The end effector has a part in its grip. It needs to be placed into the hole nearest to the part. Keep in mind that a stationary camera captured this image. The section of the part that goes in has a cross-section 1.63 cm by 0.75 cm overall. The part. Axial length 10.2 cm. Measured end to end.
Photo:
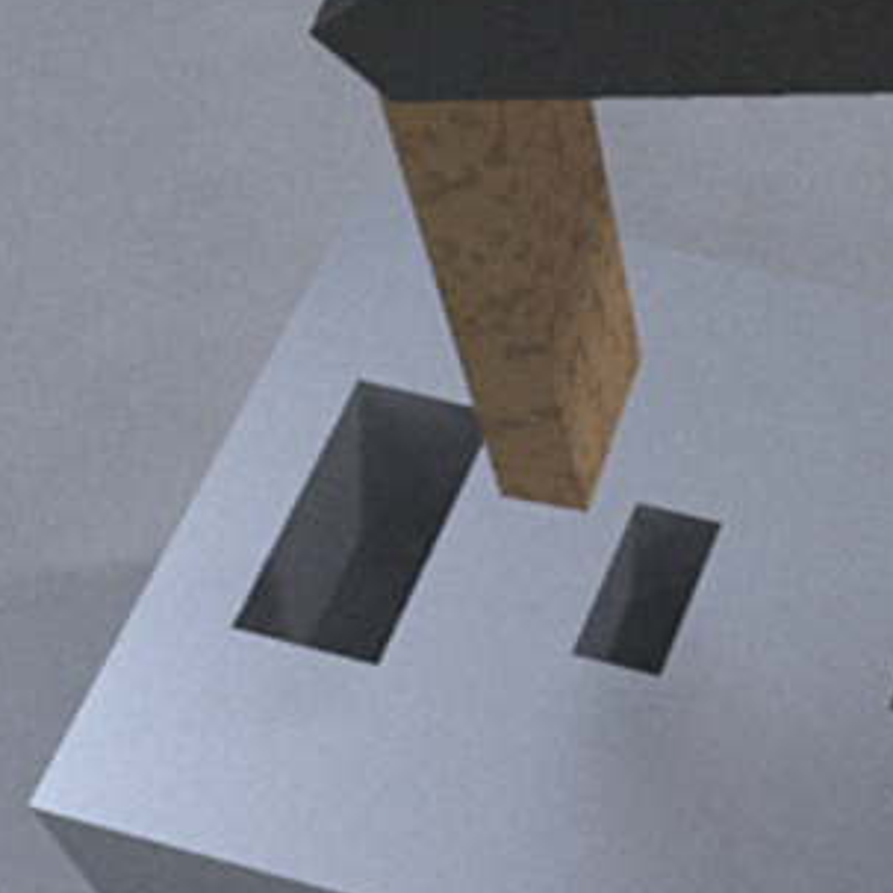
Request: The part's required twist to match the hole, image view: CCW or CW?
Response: CW
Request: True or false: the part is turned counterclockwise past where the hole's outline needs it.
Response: True
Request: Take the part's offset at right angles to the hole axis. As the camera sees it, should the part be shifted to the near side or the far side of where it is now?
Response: the near side
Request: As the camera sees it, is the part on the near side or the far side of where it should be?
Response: the far side
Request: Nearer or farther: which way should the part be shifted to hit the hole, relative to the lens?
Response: Nearer
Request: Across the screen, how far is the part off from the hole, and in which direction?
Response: 3.3 mm to the left
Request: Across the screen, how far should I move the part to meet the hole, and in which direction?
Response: 3.3 mm to the right
